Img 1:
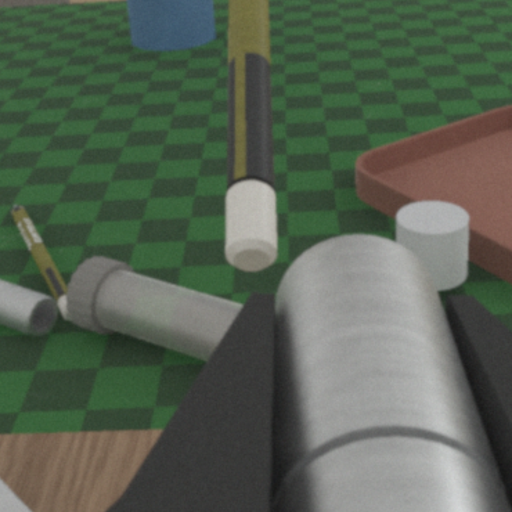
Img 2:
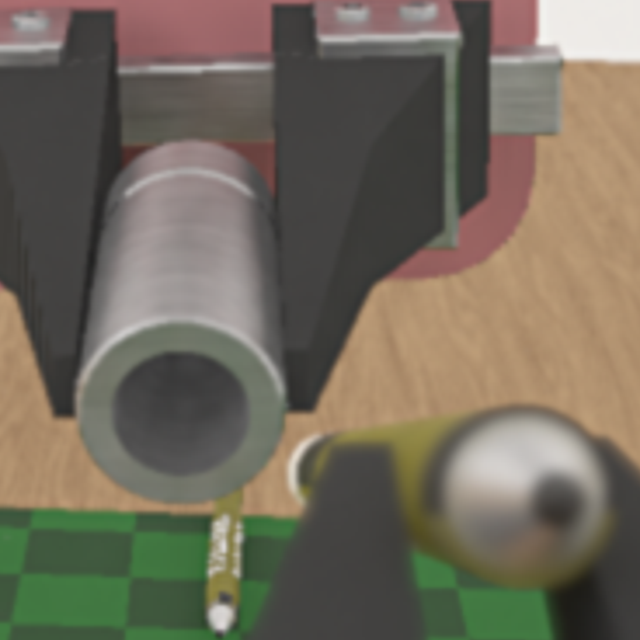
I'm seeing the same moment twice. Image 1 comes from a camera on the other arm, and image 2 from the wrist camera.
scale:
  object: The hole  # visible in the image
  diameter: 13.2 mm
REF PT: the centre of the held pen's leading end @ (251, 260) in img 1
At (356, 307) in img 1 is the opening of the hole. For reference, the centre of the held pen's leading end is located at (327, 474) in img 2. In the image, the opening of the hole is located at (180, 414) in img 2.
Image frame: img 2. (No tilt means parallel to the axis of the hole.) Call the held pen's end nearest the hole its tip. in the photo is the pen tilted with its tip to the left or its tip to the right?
left
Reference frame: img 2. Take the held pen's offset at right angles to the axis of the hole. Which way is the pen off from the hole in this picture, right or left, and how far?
Right, 13.3 mm
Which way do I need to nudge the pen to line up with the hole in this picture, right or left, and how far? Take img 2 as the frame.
Left, 13.3 mm
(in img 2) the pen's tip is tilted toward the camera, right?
no
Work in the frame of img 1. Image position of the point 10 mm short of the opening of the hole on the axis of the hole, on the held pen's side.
(350, 271)
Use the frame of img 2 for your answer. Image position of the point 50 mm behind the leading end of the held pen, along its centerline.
(377, 479)
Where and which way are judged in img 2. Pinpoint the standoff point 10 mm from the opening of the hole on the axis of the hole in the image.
(178, 463)
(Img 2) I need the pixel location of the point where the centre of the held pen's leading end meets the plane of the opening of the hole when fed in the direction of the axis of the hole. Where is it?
(322, 409)
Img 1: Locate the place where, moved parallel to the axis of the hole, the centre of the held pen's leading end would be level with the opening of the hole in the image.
(247, 304)
